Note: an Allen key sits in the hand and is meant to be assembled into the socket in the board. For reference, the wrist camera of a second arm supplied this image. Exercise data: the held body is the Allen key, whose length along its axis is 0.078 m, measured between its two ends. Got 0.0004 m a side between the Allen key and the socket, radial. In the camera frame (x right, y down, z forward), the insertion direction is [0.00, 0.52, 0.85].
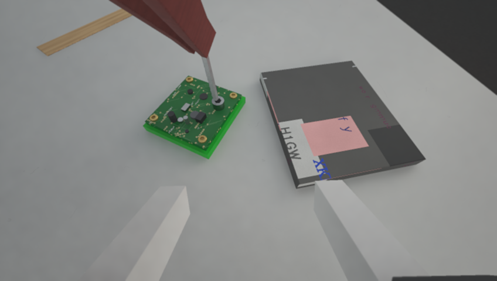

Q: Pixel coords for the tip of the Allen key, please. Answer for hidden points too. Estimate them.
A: (215, 98)
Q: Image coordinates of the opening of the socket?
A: (217, 100)
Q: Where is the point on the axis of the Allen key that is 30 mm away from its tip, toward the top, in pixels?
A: (208, 68)
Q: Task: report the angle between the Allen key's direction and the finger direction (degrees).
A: 35 degrees
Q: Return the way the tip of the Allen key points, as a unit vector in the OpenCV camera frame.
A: [0.04, 0.54, 0.84]
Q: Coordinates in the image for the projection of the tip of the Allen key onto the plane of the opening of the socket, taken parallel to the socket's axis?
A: (215, 99)
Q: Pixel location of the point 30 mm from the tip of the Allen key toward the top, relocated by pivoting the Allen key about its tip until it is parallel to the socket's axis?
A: (209, 68)
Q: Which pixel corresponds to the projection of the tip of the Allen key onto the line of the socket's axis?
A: (217, 100)
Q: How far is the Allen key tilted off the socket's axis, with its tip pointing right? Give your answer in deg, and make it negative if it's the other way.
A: +2
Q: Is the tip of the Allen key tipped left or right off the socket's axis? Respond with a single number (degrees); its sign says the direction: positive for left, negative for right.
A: -2
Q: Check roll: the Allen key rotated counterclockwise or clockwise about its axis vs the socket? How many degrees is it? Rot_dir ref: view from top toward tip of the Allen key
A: Hard to tell from this view: probably between 40 degrees clockwise and 11 degrees counterclockwise. I'd look again from closer, or from another side.
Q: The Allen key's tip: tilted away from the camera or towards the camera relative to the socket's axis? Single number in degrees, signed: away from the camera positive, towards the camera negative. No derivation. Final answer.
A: -2
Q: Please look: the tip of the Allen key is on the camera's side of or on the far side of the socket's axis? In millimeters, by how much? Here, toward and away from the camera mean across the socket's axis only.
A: Far side, 2.0 mm
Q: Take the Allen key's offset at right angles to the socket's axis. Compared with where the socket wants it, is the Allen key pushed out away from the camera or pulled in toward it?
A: Pushed out
